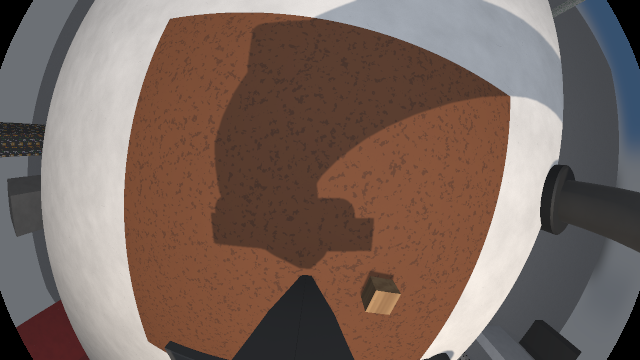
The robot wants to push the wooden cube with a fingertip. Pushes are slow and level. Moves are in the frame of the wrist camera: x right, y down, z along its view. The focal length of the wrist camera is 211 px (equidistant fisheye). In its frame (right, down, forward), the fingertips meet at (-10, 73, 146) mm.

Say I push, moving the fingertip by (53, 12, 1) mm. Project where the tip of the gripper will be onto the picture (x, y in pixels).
(374, 287)

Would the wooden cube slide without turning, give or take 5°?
No.
